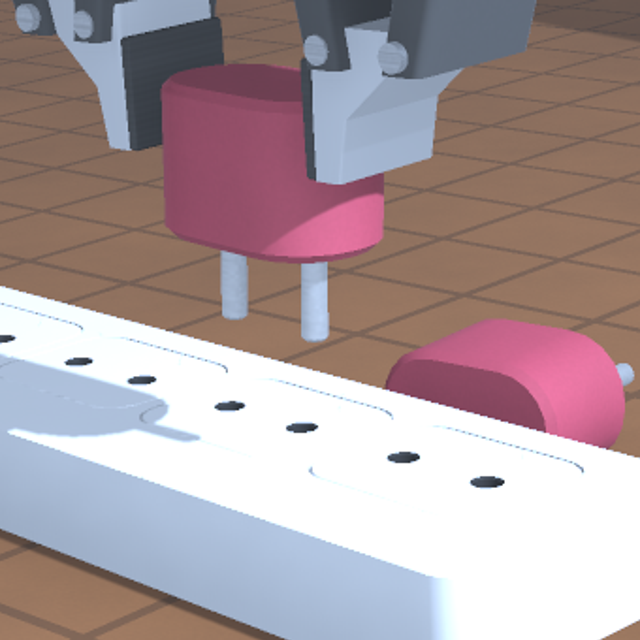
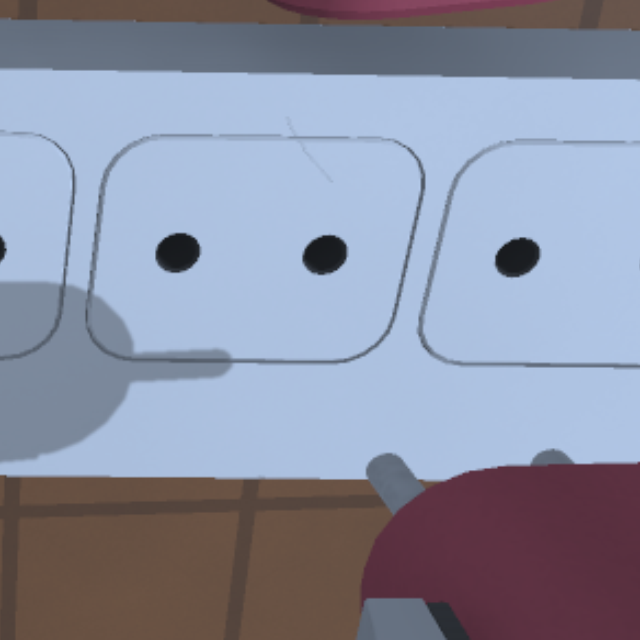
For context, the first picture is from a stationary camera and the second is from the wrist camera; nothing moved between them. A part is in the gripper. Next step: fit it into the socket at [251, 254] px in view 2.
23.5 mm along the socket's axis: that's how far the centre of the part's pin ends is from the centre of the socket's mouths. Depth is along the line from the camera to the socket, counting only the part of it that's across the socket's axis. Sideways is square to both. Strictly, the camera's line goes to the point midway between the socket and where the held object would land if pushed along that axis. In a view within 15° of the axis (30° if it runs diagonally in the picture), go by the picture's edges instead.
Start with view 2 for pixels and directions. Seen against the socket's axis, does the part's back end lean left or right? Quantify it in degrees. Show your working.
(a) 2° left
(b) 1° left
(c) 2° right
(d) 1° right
Tip at (464, 464)
20 mm back along its center line: (572, 592)
If it were straight, that would be at (566, 596)
The difference has a component of 7.8 px right
At about 10.61 px/mm, that's 7.8 / 10.61 = 0.7 mm
Its back end leans asin(0.7 / 20) = 2° that way, so its tip points left
Final answer: c

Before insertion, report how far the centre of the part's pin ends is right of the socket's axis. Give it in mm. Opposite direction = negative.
5.6

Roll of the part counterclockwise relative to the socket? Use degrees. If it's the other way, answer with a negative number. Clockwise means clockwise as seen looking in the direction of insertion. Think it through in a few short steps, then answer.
Across its tip, its midline runs from (364, 466) to (563, 461)
Matched to the socket, that would run from (365, 464) to (563, 463)
So it's rolled about 1° counterclockwise
Final answer: 1

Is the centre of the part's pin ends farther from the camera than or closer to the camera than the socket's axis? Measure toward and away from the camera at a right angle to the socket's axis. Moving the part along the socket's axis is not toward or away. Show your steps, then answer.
View 2: tip at (464, 464), socket at (251, 254)
View 1: tip at (274, 328), socket at (265, 416)
Let g be the gap along the axis, d the offset away from view 2's camera, and s the offset to the right in view 2
s ≈ 5.6 mm
In view 2 it looks 31.8 mm out along the axis: 0.57 g + 0.82 d - 0.03 s = 31.8
In view 1 it looks 14.8 mm out along the axis: 0.95 g - 0.32 d - 0.05 s = 14.8
Solving: g = 23.5 mm, d = 22.6 mm
Final answer: farther
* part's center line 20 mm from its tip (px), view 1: (272, 211)
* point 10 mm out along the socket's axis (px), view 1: (262, 363)
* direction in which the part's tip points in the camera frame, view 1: [0.01, 0.94, 0.35]
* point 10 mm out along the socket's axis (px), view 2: (279, 294)
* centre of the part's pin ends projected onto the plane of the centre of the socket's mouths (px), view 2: (375, 348)
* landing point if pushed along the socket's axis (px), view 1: (281, 459)

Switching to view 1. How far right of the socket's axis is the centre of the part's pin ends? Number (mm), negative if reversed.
2.4

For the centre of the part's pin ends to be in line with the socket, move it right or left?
left
